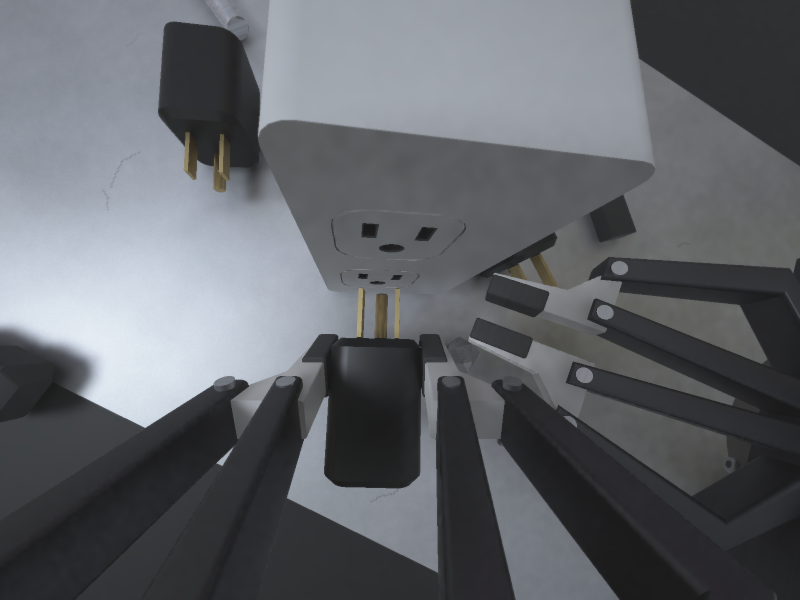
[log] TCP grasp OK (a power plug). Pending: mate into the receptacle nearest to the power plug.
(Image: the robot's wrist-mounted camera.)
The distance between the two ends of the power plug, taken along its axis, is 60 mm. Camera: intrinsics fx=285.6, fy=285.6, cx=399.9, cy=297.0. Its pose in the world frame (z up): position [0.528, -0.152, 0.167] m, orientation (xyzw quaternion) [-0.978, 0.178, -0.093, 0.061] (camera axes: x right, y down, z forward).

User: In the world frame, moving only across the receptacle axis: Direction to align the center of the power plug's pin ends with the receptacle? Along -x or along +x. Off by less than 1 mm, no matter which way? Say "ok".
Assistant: ok

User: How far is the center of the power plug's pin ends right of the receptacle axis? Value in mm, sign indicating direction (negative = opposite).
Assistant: 0.9

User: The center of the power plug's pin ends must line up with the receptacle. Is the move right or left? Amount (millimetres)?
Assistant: 0.9 mm left

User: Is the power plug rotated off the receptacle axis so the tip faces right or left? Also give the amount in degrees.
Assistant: 1° right

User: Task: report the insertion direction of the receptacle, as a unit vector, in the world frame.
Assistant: [0.36, 0.93, 0.00]

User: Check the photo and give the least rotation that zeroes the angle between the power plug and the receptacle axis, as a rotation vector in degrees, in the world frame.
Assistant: [0, 0, 1]

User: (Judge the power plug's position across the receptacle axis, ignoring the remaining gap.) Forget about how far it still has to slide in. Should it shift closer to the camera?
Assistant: No

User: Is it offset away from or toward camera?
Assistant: Toward

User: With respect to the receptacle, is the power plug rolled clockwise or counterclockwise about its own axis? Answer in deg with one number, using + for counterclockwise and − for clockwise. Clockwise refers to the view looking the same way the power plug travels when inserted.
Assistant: 9

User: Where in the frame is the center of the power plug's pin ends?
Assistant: [381, 291]

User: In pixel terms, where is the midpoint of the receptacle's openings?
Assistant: [378, 279]

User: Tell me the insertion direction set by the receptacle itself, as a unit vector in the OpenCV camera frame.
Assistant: [0.00, -0.99, 0.16]

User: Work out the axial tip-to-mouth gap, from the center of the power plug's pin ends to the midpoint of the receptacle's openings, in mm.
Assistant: 5.7

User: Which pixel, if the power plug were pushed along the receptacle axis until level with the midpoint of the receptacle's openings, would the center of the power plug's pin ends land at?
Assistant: [381, 276]
